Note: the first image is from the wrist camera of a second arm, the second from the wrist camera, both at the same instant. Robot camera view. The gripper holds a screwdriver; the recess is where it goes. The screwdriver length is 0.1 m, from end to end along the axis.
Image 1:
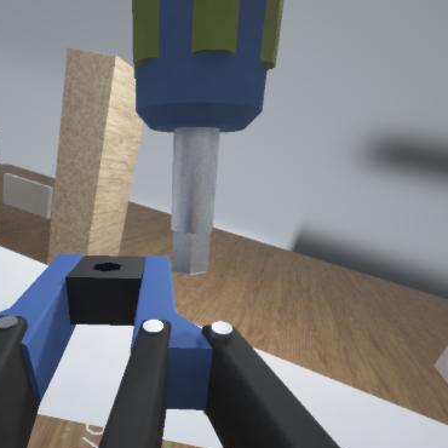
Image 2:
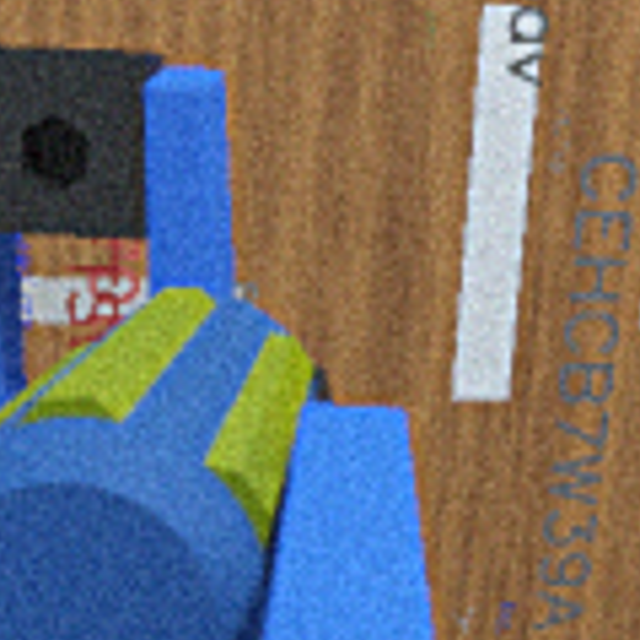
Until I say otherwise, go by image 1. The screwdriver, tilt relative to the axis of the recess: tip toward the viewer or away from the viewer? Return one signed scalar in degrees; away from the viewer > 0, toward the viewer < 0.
0
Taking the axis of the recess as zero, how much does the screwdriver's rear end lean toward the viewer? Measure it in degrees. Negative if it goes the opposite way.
0
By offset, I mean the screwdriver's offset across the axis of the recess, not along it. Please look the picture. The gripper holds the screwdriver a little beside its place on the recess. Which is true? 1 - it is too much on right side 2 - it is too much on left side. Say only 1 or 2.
1
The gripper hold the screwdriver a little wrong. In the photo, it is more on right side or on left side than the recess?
Right side
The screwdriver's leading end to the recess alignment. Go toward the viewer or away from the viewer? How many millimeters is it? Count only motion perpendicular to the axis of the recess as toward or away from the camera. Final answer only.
away, 26.0 mm
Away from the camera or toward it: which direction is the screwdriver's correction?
Away from the camera.
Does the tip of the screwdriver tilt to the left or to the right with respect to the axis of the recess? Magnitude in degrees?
0°
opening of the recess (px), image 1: (107, 266)
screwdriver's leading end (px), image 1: (189, 269)
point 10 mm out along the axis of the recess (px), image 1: (105, 236)
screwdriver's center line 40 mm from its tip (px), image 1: (199, 79)
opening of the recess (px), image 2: (54, 154)
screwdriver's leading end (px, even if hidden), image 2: (234, 354)
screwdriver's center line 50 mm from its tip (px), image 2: (180, 444)
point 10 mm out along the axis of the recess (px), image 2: (36, 157)
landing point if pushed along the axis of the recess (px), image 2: (240, 344)
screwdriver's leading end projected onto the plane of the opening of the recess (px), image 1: (188, 297)
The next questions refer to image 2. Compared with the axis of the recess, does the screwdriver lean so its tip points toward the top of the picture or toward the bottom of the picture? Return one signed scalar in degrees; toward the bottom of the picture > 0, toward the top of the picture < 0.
0
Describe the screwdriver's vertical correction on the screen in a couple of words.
Move it up
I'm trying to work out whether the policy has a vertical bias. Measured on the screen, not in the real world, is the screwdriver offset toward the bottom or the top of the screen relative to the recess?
Bottom
